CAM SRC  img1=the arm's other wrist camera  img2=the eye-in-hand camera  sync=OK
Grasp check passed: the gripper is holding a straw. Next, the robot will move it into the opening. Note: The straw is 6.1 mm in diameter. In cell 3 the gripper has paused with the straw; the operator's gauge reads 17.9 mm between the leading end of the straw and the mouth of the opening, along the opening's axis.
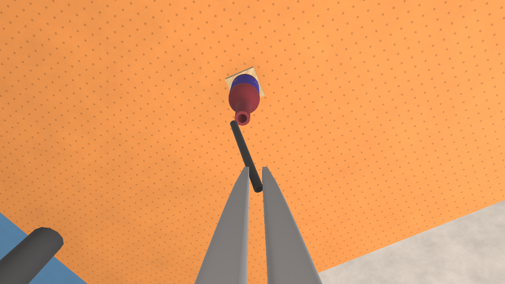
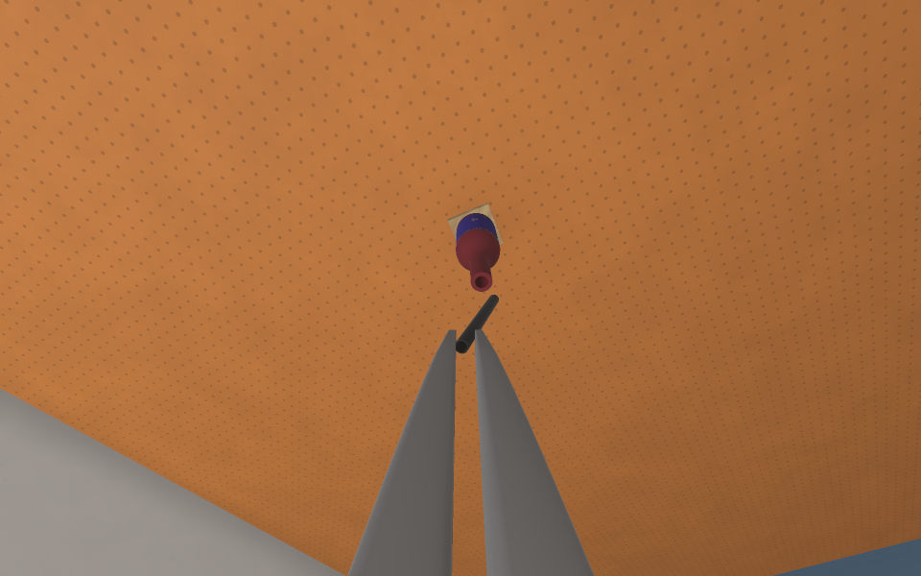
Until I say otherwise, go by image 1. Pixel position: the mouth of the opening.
(242, 118)

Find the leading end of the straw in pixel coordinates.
(233, 123)

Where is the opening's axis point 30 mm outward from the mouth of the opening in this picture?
(241, 132)

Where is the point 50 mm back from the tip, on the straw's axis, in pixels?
(249, 164)

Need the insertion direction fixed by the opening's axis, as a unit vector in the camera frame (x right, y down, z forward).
[0.00, -0.46, 0.89]

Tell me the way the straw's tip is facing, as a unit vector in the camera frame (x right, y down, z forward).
[-0.27, -0.61, 0.74]

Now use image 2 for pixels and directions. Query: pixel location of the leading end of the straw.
(493, 299)

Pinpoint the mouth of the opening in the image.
(481, 282)

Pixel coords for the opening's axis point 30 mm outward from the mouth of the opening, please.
(484, 305)

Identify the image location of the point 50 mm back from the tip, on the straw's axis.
(474, 328)

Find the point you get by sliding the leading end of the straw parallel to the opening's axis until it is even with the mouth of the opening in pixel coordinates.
(491, 286)

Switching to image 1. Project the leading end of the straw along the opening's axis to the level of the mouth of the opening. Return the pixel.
(234, 115)

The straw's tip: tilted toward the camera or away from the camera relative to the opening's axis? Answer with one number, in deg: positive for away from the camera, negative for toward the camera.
-9.7

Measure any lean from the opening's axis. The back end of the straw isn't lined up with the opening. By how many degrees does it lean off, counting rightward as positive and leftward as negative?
+17.2°

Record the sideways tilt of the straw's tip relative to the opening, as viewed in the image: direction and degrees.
Left, 17.2°

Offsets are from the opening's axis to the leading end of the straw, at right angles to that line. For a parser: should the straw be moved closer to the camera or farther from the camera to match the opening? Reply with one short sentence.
It should be moved farther from the camera.

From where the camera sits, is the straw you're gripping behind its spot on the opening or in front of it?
In front

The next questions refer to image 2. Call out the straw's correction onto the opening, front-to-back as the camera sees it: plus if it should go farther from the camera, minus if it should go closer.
-3.9 mm

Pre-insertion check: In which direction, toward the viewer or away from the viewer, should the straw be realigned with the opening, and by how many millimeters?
Toward the viewer, 3.9 mm
